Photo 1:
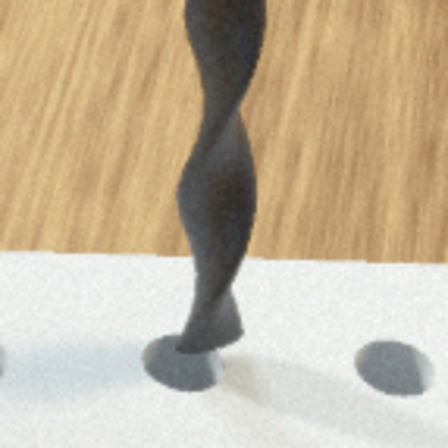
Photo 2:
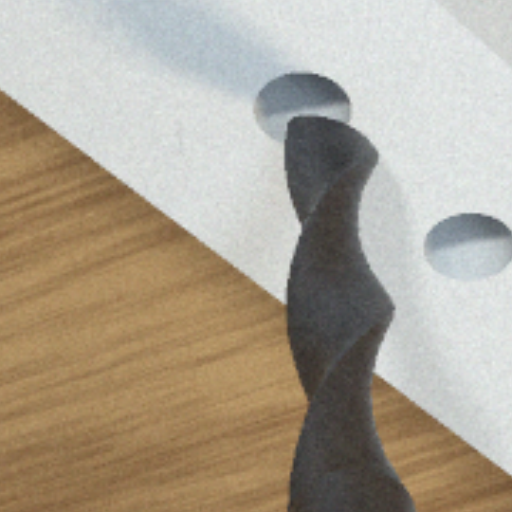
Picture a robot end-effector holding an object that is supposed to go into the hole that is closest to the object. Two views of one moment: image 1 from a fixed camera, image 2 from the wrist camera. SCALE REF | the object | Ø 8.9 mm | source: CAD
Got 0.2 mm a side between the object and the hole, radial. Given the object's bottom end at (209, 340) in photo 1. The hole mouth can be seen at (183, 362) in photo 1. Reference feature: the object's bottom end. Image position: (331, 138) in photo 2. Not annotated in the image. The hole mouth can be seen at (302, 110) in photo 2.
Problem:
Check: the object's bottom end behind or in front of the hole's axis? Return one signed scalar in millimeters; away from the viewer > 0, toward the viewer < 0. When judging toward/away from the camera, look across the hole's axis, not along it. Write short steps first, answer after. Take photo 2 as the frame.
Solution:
Photo 2: leading end at (331, 138), hole at (302, 110)
Photo 1: leading end at (209, 340), hole at (183, 362)
Let g be the gap along the axis, d the offset away from photo 2's camera, and s the offset to the right in photo 2
s ≈ 2.8 mm
In photo 2 it looks 2.4 mm out along the axis: 0.66 g + 0.75 d - 0.01 s = 2.4
In photo 1 it looks 3.0 mm out along the axis: 0.76 g - 0.32 d + 0.57 s = 3.0
Solving: g = 2.3 mm, d = 1.2 mm
Answer: 1.2
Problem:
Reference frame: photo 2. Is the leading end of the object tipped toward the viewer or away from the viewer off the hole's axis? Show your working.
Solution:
Leading end at (331, 138)
30 mm back along its center line: (342, 345)
If it were straight, that would be at (324, 395)
The difference has a component of 45.8 px toward the viewer
At about 8.72 px/mm, that's 45.8 / 8.72 = 5.3 mm
Its back end leans asin(5.3 / 30) = 10° that way, so its leading end points away from the viewer
Answer: Away
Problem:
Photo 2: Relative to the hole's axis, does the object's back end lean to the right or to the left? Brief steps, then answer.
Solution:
Leading end at (331, 138)
30 mm back along its center line: (342, 345)
If it were straight, that would be at (324, 395)
The difference has a component of 16.3 px to the right
At about 12.61 px/mm, that's 16.3 / 12.61 = 1.3 mm
Its back end leans asin(1.3 / 30) = 2° that way, so its leading end points to the left
Answer: Right
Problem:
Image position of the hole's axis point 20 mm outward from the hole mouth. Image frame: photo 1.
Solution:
(211, 222)
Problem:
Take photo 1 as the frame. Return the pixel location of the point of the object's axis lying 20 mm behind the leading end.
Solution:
(217, 183)
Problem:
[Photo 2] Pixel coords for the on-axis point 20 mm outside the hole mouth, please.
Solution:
(295, 267)
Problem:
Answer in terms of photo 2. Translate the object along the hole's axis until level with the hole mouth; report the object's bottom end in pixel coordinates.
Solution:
(331, 120)
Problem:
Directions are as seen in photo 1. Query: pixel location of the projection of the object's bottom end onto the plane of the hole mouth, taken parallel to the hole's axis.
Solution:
(206, 356)
